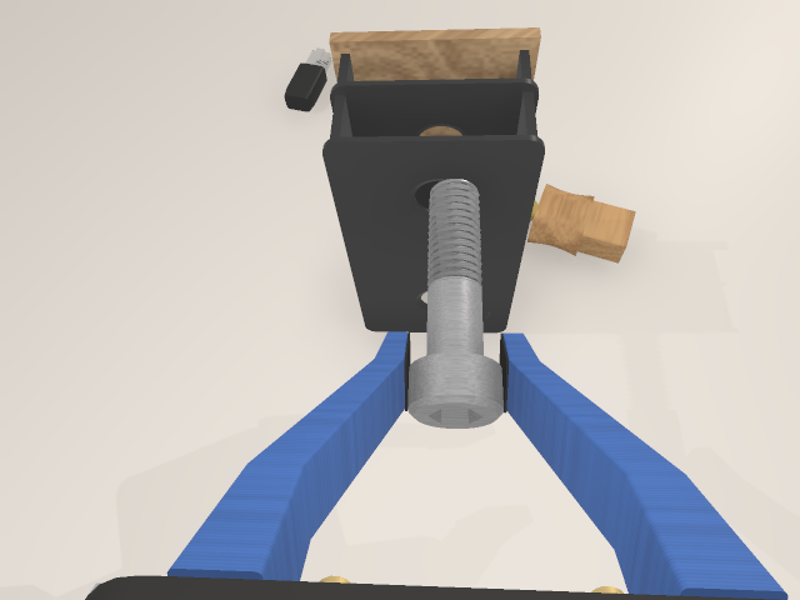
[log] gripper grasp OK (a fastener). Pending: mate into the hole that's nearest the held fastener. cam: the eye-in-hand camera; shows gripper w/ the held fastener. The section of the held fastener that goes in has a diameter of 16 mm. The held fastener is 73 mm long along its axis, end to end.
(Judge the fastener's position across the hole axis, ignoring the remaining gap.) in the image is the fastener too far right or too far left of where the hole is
too far right
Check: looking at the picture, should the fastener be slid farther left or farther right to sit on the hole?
Farther left
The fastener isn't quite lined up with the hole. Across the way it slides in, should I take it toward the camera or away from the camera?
away
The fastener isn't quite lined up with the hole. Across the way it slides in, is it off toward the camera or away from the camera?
toward
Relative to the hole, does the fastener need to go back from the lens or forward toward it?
Back from the lens, 3.4 mm.
